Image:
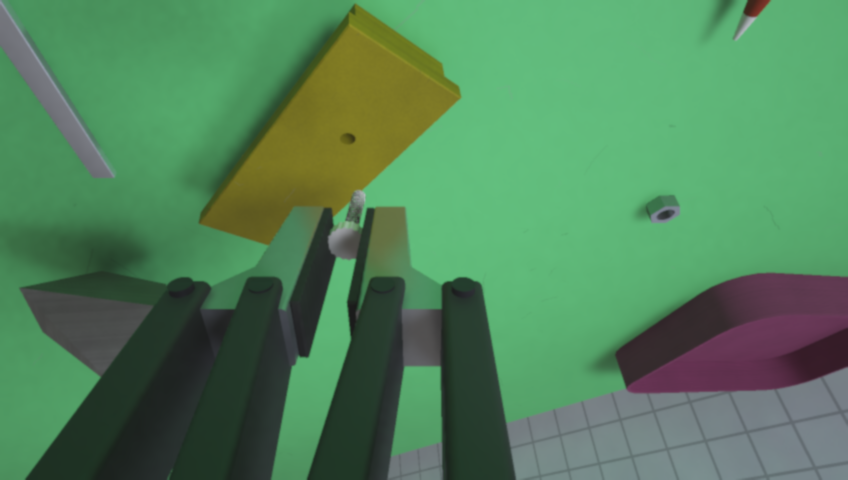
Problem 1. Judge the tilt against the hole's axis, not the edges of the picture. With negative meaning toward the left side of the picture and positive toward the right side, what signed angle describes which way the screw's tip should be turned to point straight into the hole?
-8°
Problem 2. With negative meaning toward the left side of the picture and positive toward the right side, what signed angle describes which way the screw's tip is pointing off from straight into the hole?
+8°
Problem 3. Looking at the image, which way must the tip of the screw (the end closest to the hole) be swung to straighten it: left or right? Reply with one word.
left
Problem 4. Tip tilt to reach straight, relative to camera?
24° toward the camera.
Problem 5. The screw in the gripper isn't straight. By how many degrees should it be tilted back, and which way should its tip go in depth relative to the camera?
24°, tip toward the camera
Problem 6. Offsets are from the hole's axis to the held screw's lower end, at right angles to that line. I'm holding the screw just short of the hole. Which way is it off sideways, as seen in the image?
Right.
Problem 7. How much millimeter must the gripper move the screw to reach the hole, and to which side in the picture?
3.0 mm to the left
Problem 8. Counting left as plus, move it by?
3.0 mm
